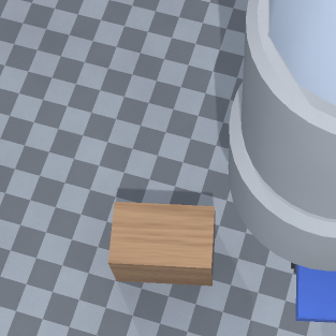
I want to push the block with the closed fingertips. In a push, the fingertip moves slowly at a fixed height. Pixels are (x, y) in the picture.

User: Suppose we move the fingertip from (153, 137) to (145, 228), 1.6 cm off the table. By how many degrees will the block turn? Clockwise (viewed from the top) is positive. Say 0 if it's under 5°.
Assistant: -19
